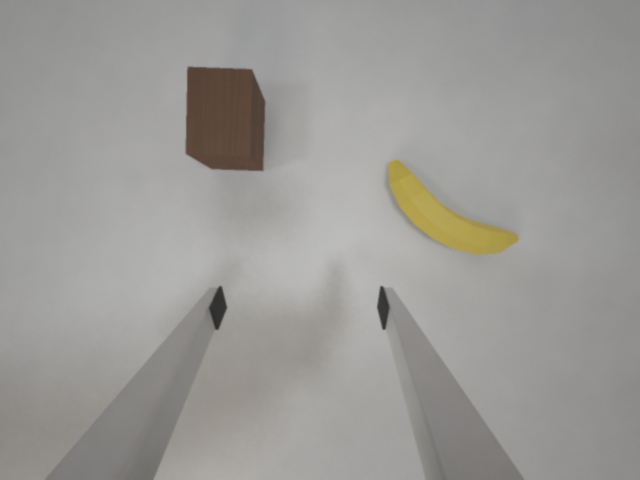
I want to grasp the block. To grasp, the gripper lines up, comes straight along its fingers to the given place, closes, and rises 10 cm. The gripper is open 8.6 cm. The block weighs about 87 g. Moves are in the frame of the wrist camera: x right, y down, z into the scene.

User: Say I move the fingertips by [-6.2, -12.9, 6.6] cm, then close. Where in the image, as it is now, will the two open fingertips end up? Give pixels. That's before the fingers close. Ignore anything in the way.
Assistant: [177, 119] and [284, 119]

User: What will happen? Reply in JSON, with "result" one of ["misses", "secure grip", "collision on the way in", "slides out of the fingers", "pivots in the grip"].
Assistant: {"result": "secure grip"}
